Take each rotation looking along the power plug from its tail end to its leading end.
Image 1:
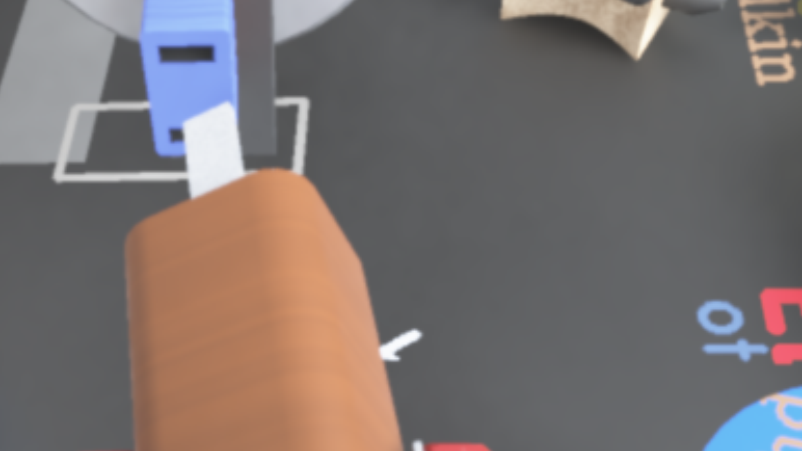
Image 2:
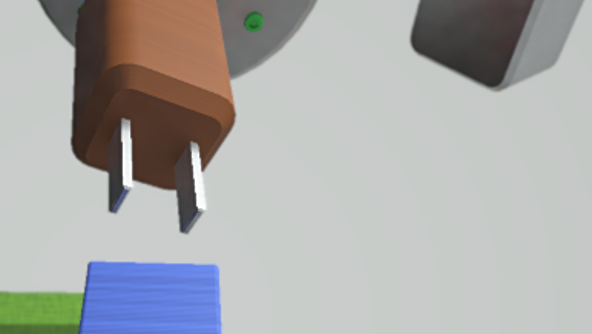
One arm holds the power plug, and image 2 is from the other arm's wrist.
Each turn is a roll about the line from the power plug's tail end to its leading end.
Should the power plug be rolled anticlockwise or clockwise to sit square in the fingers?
clockwise
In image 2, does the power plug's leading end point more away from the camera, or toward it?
toward
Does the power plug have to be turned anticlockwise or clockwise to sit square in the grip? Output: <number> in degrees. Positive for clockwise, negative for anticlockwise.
24
